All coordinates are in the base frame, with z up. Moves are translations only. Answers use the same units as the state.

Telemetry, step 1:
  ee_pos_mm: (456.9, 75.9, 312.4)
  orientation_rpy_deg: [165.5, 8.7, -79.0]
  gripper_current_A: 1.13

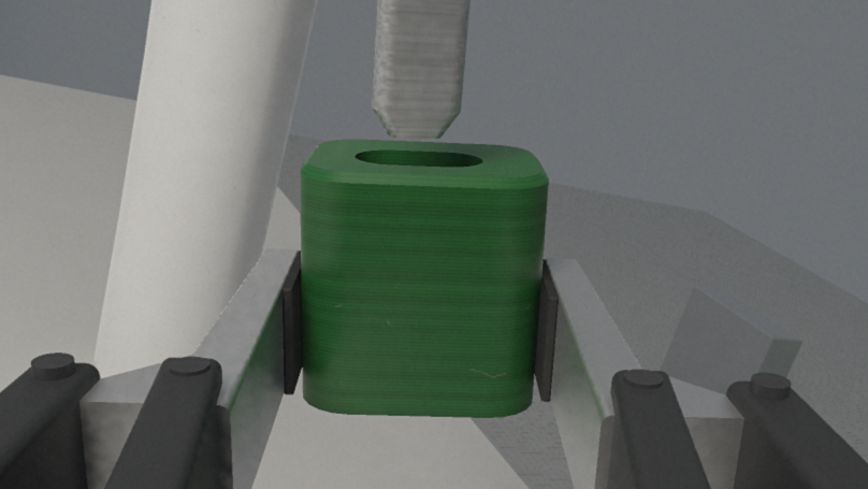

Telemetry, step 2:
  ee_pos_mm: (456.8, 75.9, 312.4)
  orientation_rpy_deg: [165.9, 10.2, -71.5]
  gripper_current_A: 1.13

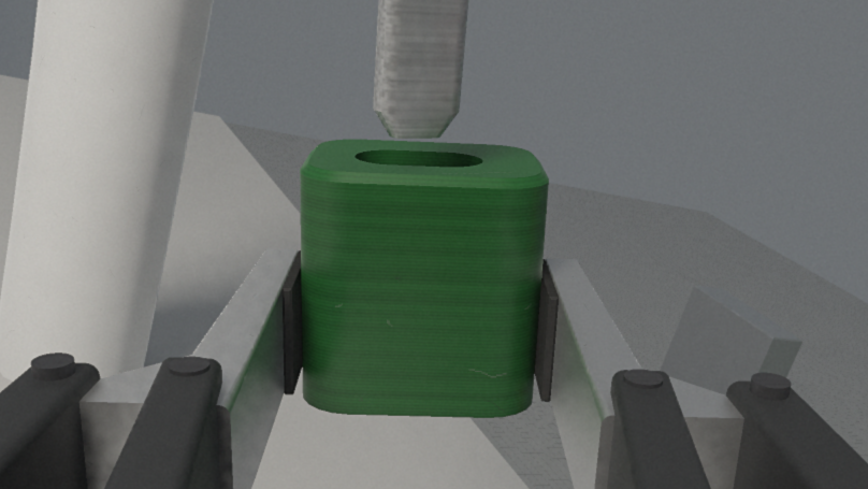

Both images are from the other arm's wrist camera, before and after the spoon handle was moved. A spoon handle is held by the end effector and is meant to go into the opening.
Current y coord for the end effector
75.9

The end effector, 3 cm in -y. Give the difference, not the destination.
(0.0, -30.0, 0.0)
